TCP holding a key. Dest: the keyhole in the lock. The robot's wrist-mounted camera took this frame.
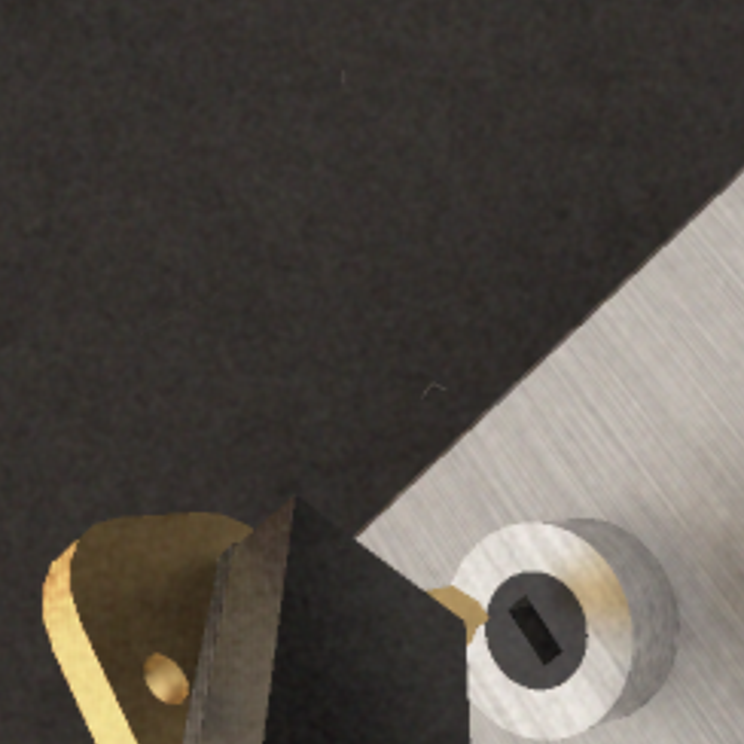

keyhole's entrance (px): (535, 630)
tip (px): (476, 616)
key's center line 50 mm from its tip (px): (146, 692)
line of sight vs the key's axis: 29°

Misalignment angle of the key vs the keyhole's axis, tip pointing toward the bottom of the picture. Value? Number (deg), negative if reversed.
-1

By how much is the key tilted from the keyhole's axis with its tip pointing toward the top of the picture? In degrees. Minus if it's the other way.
+1

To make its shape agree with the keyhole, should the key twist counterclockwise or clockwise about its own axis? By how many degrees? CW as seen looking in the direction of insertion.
counterclockwise, 3°

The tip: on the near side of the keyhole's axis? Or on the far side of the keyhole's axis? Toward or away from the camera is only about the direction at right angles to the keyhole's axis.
far side

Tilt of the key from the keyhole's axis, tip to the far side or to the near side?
far side

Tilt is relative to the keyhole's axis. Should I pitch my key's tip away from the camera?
No.
